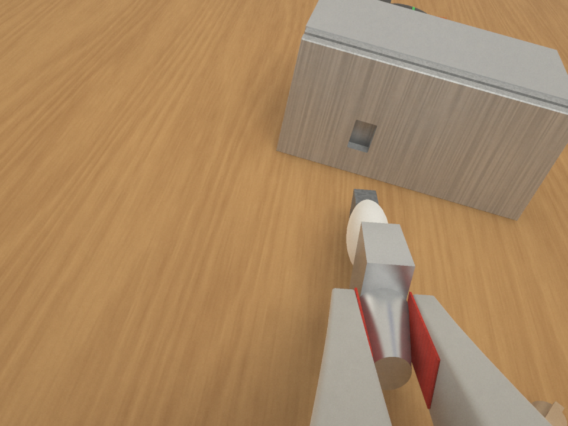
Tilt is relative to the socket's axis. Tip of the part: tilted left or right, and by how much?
Left by 10°
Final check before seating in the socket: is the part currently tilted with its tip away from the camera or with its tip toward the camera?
It is tilted with its tip 6° away from the camera.
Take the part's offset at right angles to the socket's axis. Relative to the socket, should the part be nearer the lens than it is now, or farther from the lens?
Nearer
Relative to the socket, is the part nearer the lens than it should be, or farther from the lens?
Farther
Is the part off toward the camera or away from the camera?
away from the camera
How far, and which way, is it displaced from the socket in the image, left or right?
4.4 mm right
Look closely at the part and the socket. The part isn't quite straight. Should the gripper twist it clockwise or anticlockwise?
clockwise
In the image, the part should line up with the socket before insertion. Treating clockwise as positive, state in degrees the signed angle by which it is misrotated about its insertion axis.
-8°
